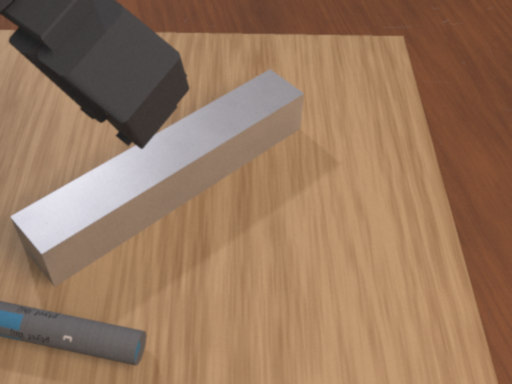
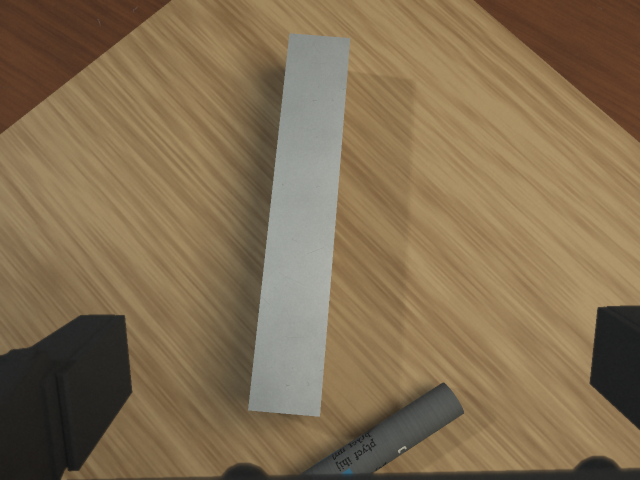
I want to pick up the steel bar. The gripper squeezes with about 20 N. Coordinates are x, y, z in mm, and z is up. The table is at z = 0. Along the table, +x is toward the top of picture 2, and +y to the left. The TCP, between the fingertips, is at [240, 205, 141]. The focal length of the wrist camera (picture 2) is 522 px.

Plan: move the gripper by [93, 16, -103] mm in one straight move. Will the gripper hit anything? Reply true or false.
false

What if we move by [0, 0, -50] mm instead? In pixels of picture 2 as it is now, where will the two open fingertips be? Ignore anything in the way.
[185, 354] and [509, 348]

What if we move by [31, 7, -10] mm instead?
[125, 227] and [527, 221]
